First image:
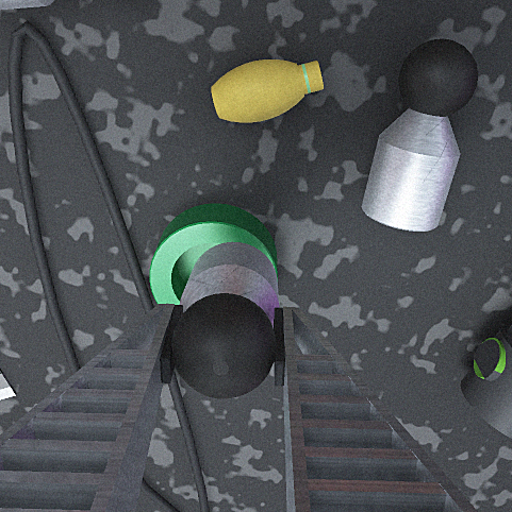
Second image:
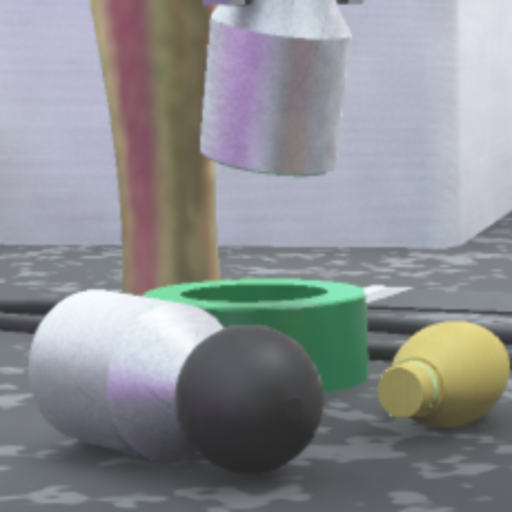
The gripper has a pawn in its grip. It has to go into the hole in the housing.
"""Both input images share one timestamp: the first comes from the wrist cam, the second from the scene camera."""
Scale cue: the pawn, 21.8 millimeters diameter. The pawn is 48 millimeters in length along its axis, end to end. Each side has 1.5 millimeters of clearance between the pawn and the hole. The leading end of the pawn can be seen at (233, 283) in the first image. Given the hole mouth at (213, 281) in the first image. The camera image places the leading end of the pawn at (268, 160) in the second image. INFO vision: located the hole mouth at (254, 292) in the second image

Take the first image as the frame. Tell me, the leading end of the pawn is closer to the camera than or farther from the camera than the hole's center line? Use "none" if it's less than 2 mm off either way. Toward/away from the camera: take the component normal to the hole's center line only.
Closer

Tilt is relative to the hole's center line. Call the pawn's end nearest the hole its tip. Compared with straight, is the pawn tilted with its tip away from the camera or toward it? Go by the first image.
It's tilted with its tip away from the camera.

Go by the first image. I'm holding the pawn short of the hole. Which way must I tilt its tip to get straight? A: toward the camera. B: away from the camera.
A
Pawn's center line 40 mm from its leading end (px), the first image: (223, 348)
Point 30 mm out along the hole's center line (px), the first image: (203, 339)
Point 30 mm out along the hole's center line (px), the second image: (247, 107)
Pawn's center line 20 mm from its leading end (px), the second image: (280, 31)
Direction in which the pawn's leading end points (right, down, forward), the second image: [-0.14, 0.90, 0.41]
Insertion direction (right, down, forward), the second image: [0.01, 0.96, 0.29]
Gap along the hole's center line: 22.5 mm
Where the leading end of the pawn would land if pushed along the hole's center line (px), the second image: (273, 302)
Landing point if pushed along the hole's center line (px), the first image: (238, 245)

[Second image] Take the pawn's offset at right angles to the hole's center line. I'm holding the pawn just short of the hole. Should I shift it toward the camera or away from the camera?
I should shift it away from the camera.

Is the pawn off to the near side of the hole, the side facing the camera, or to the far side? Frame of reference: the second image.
near

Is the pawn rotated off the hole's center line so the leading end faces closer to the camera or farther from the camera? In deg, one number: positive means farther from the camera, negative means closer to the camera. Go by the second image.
8
